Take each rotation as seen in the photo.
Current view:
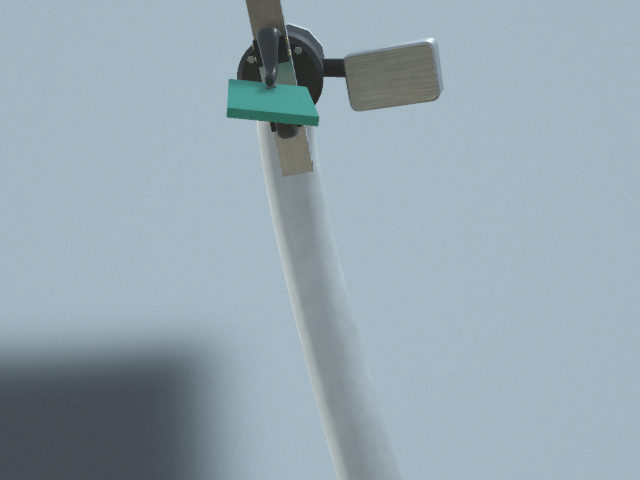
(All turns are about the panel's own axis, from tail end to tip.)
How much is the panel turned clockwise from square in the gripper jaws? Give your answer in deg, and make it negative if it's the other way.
18

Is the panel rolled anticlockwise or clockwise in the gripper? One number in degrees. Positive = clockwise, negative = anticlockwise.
18

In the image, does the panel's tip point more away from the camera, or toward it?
toward
